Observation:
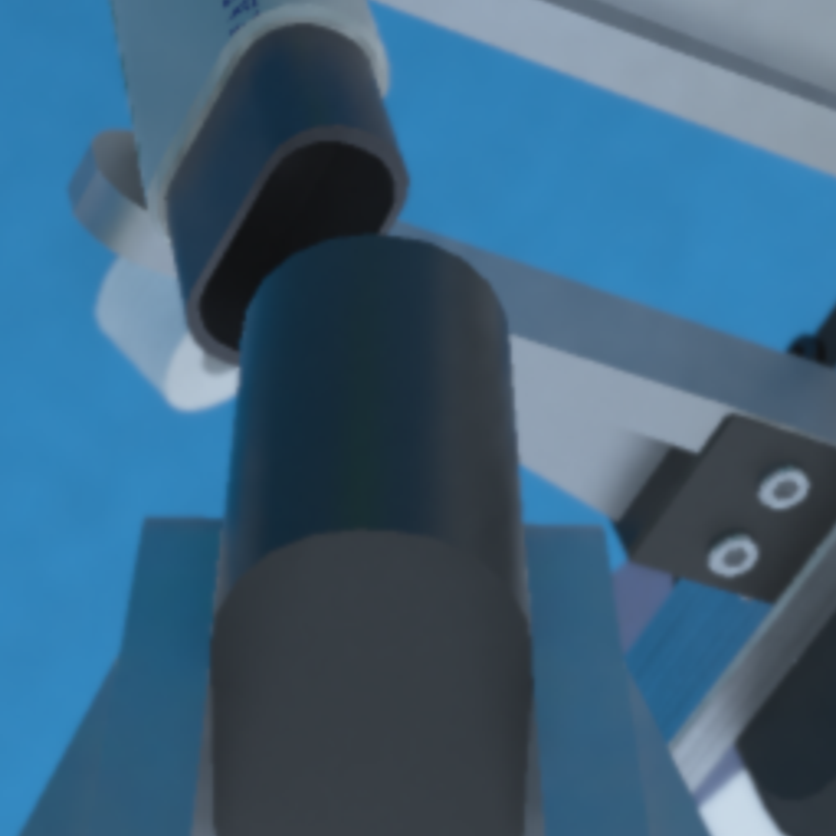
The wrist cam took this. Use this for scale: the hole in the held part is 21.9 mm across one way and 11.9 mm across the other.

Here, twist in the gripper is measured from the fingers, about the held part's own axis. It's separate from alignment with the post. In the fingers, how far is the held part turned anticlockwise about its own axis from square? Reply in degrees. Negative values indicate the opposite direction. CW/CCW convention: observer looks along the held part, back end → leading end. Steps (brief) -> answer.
Across its leading end, its midline runs from [243, 419] to [507, 424]
Square in the fingers, that would run from [243, 419] to [507, 424]
So it's rolled about 0°
Final answer: 0

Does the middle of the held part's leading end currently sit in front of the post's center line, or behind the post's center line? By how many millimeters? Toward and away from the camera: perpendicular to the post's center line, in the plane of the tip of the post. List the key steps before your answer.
Leading end at [374, 421], post at [296, 251]
Gap along the axis ≈ 22.1 mm
Pushed straight on, it lands at [319, 225]
Its miss has a component of 19.2 px toward the viewer
Scale that way ≈ 12.22 px/mm
Offset = 19.2 / 12.22 = 1.6 mm
Final answer: in front, 1.6 mm

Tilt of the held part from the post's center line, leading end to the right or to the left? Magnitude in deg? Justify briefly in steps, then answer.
Leading end at [374, 421]
30 mm back along its center line: [369, 738]
If it were straight, that would be at [473, 774]
The difference has a component of 90.4 px to the left
At about 19.64 px/mm, that's 90.4 / 19.64 = 4.6 mm
Its back end leans asin(4.6 / 30) = 9° that way, so its leading end points to the right
Final answer: right, 9°

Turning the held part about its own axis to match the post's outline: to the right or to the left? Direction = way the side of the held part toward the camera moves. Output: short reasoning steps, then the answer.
Across its leading end, its midline runs from [243, 419] to [507, 424]
Matched to the post, that would run from [257, 367] to [489, 475]
So it's rolled about 28° to the left
Final answer: right

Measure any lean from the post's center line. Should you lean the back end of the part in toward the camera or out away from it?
away

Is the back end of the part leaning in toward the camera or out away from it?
toward

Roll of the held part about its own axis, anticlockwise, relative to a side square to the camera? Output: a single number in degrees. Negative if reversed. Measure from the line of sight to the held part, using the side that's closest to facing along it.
0
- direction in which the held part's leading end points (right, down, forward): [0.05, -0.49, 0.87]
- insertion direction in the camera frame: [-0.13, -0.56, 0.82]
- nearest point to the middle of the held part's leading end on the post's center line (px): [348, 449]
